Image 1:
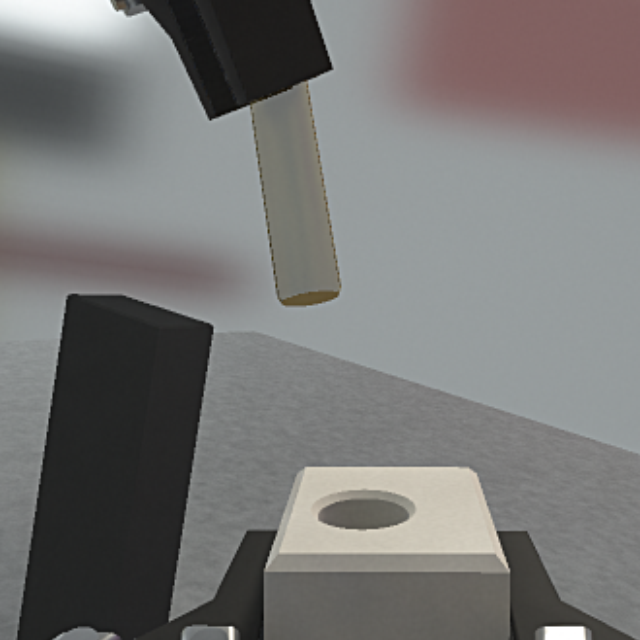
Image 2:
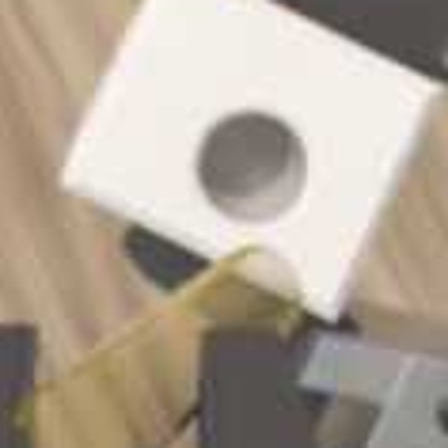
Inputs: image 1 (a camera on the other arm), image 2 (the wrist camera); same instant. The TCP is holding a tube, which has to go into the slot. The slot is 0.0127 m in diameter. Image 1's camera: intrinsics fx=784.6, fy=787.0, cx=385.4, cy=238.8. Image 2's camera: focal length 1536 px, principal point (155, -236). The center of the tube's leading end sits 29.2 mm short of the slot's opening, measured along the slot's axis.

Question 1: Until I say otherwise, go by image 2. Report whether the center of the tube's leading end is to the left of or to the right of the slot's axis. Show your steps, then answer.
Tip at (260, 290), slot at (253, 169)
Gap along the axis ≈ 29.2 mm
Pushed straight in, it lands at (238, 233)
Its miss has a component of 15.8 px to the left
Scale that way ≈ 8.77 px/mm
Offset = 15.8 / 8.77 = 1.8 mm
=> left
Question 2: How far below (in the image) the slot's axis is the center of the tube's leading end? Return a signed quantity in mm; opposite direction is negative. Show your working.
Tip at (260, 290), slot at (253, 169)
Gap along the axis ≈ 29.2 mm
Pushed straight in, it lands at (238, 233)
Its miss has a component of 63.9 px toward the bottom of the picture
Scale that way ≈ 9.02 px/mm
Offset = 63.9 / 9.02 = 7.1 mm
=> +7.1
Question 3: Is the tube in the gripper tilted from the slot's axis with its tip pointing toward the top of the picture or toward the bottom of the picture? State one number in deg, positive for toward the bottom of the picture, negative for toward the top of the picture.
-1
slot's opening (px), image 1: (363, 508)
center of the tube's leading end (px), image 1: (310, 298)
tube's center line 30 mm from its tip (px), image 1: (279, 100)
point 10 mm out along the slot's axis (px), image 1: (363, 436)
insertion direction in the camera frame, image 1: [0.00, 1.00, 0.04]
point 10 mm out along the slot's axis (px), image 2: (261, 182)
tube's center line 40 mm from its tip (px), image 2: (102, 420)
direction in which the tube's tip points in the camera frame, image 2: [0.34, 0.09, 0.94]
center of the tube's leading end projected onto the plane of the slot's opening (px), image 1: (310, 512)
